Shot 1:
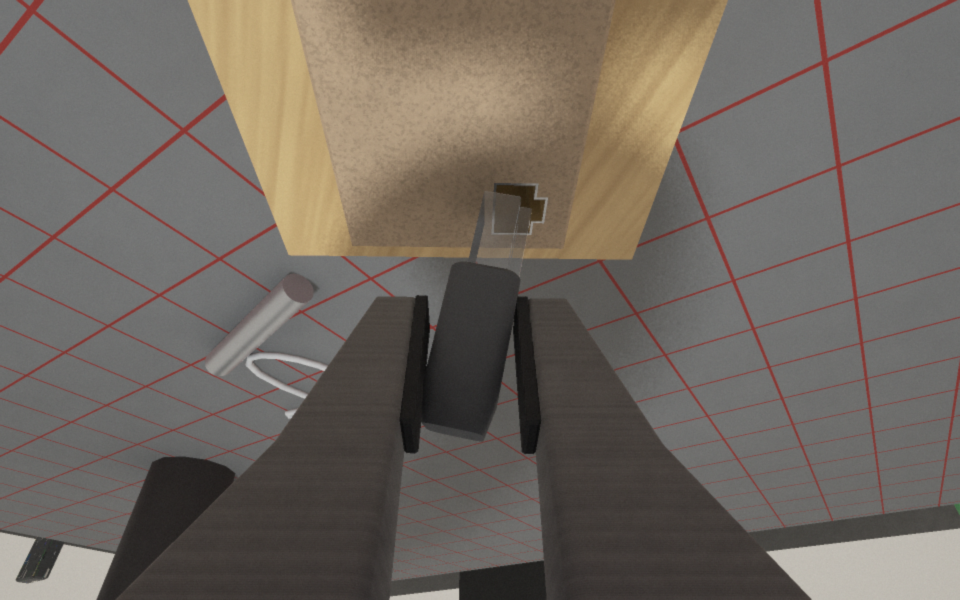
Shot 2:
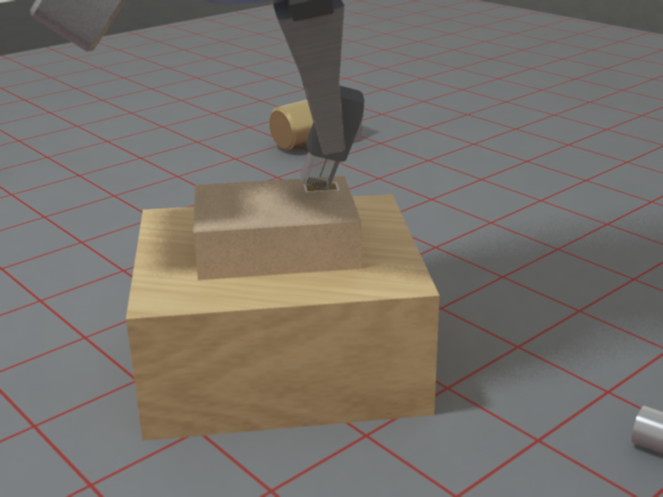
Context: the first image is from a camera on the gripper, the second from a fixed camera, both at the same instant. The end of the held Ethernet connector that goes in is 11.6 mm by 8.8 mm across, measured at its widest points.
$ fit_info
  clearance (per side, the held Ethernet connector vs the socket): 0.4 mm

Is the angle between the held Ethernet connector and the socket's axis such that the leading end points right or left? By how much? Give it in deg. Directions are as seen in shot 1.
Right, 13°
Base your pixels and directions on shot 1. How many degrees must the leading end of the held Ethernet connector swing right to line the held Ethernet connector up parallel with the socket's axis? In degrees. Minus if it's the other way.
-13
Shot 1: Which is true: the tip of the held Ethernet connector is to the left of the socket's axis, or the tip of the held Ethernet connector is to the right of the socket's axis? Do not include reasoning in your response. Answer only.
Left
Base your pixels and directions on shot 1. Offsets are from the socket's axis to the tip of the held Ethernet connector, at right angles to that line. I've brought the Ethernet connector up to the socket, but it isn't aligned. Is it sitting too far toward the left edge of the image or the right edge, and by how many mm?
The left edge, 2.2 mm
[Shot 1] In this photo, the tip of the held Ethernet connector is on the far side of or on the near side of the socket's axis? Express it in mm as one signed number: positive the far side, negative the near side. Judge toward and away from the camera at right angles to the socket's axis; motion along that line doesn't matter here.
-3.2
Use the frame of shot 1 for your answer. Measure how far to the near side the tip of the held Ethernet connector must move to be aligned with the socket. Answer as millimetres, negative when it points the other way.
-3.2
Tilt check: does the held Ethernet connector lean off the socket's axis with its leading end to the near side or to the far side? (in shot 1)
Near side
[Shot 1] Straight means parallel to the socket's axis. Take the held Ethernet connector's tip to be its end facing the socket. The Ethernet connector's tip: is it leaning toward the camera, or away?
toward
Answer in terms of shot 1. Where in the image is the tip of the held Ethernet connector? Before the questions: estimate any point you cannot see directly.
[502, 209]
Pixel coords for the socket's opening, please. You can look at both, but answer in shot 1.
[513, 210]
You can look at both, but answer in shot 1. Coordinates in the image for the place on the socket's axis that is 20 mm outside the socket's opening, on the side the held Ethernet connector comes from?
[518, 289]
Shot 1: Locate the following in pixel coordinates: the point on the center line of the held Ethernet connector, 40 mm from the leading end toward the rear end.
[455, 423]
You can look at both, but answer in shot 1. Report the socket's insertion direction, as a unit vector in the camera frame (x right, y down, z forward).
[0.00, -0.79, 0.62]
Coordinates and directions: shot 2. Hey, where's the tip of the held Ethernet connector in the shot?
[314, 182]
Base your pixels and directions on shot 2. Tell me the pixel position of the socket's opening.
[321, 187]
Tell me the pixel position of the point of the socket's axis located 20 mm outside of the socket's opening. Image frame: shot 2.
[320, 140]
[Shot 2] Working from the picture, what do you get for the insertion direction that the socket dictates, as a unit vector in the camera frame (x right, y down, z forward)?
[0.02, 0.89, 0.45]
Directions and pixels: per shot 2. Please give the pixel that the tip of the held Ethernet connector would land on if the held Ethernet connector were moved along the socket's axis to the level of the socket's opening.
[314, 190]
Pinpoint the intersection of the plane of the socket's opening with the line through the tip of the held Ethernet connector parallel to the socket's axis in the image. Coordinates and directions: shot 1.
[501, 198]
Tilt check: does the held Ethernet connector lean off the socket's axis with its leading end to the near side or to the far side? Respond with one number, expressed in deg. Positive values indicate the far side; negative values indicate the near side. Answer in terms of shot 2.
+10
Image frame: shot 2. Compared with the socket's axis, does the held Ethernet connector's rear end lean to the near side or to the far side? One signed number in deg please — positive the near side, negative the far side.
+10
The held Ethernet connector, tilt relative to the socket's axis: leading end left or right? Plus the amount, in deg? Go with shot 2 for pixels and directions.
Left, 19°
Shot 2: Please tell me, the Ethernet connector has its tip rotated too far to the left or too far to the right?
Too far to the left.
